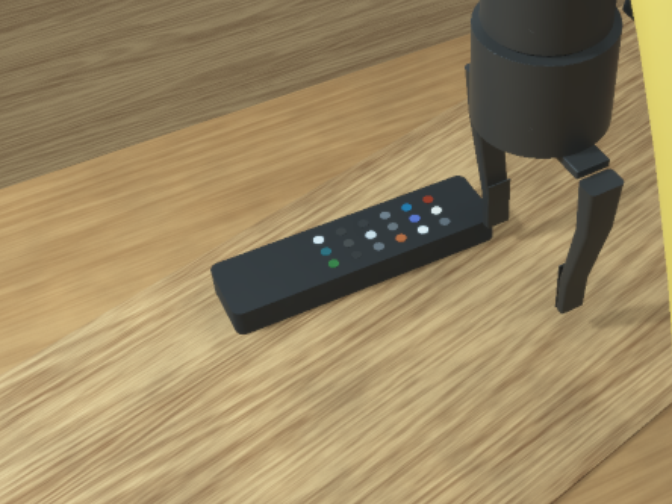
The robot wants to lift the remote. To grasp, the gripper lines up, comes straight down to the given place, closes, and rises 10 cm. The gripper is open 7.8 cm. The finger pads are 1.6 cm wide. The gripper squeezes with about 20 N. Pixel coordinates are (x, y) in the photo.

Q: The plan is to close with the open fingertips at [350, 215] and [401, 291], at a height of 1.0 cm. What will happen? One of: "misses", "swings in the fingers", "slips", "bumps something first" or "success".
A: success
